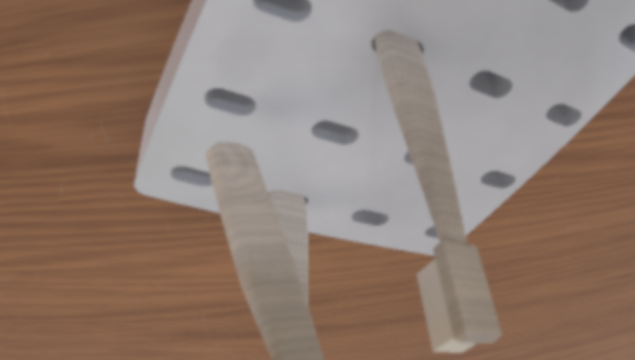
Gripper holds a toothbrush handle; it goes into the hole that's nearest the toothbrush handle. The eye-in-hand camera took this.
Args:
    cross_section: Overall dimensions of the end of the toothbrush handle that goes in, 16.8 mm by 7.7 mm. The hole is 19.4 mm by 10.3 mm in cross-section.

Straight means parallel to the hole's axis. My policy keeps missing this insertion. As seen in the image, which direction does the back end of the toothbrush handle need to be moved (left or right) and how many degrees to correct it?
Left, 13 degrees
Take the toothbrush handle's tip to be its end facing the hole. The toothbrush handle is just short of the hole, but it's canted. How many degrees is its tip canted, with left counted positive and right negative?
+13°
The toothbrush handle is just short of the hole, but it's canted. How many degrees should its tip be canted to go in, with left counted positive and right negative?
-13°
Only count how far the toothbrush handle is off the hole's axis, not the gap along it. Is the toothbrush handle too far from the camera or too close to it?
Too far from the camera, by 4 mm.
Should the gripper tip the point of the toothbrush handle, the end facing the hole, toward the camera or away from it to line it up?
Toward the camera
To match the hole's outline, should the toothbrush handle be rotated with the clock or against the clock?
with
